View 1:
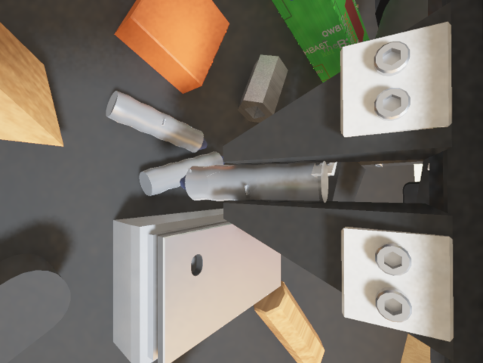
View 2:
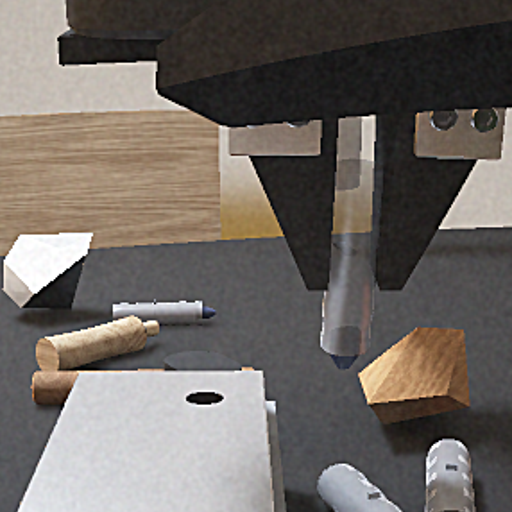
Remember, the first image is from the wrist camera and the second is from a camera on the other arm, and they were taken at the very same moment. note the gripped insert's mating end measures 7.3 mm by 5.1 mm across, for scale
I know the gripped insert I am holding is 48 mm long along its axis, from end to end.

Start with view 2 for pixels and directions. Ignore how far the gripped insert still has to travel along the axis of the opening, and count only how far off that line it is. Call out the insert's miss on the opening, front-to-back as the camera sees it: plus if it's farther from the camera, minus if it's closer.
+11 mm

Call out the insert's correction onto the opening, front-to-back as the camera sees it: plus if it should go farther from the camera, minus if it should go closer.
-11 mm

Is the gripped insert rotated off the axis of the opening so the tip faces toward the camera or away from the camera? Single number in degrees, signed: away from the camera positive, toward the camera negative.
8.7

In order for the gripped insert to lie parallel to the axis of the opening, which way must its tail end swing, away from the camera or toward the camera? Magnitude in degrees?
8.7 degrees away

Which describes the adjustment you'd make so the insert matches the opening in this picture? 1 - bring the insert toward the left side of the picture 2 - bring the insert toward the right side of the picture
1

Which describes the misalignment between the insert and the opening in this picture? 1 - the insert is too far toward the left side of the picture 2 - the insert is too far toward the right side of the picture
2

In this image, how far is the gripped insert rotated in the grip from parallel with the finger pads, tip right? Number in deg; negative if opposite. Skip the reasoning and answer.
-0.2

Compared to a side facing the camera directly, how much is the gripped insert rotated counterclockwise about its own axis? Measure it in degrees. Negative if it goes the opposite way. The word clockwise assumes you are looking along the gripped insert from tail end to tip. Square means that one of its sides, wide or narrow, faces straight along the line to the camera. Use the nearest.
29.1

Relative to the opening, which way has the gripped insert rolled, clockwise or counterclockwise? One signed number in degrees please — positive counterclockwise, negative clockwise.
19.6

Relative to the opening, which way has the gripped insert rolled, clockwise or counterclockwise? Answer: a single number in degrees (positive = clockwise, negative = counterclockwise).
-19.6

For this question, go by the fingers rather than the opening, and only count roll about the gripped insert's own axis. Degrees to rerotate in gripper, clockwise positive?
+19.6°

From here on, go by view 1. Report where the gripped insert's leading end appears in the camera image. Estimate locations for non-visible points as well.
[182, 183]

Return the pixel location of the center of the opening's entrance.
[197, 265]

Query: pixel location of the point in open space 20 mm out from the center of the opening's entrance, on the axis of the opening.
[238, 276]

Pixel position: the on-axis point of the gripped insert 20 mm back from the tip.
[231, 182]

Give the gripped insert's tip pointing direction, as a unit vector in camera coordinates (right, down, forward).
[-0.88, 0.01, 0.47]

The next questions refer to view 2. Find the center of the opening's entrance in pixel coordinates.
[204, 398]

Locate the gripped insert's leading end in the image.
[343, 366]

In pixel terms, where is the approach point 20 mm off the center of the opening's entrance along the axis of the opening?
[202, 311]

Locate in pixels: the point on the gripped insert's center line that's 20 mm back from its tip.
[349, 288]

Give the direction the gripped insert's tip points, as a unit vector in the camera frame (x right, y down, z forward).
[0.02, 0.87, 0.49]

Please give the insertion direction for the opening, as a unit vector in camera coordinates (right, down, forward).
[0.02, 0.93, 0.36]

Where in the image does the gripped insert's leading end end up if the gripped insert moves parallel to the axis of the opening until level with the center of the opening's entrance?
[343, 378]

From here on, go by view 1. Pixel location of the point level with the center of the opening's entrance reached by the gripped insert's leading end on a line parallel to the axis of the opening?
[176, 182]

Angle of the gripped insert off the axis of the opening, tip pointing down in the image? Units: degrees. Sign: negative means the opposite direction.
2.7

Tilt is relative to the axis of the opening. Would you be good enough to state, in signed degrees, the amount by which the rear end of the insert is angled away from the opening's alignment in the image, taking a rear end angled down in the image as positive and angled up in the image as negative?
-2.7°
